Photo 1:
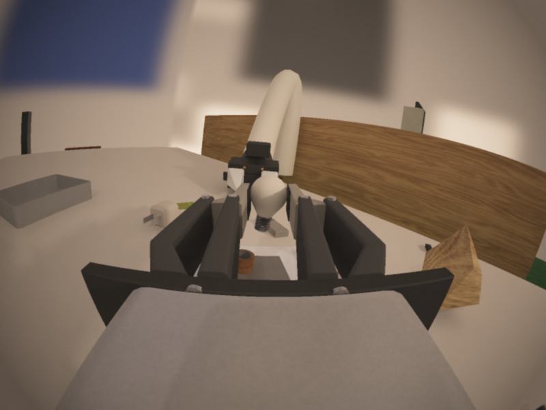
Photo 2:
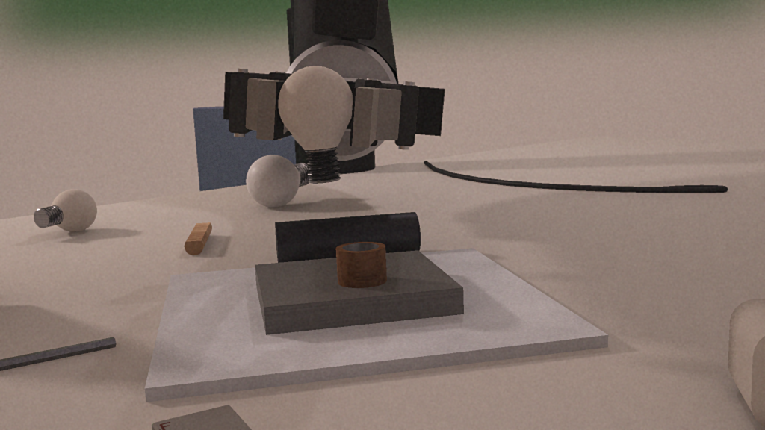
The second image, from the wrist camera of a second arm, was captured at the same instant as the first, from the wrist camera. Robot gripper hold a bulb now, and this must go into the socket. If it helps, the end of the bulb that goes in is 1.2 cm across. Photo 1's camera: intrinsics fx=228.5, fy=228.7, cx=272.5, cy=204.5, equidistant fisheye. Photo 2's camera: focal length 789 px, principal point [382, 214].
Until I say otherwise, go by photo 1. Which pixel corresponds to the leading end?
[261, 229]
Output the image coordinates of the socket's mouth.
[243, 254]
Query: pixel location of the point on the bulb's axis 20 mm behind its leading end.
[266, 204]
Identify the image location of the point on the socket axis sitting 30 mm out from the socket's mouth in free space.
[247, 219]
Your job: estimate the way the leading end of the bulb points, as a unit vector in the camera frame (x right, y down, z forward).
[-0.20, 0.94, 0.29]
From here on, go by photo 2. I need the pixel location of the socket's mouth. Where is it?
[360, 247]
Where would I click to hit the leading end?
[324, 181]
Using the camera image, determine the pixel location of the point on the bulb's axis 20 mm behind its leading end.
[318, 125]
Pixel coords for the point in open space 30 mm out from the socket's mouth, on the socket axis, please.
[356, 165]
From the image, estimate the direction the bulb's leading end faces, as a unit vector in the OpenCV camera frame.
[0.10, 0.98, 0.17]
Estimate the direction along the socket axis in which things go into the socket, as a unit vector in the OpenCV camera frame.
[0.04, 0.98, 0.17]
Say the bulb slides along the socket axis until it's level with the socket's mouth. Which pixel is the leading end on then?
[328, 247]
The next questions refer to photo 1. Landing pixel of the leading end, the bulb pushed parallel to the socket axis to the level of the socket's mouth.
[257, 257]
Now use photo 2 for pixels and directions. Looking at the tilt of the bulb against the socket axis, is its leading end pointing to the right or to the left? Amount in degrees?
3 deg right
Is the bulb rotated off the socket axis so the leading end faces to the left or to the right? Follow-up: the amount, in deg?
3 deg right
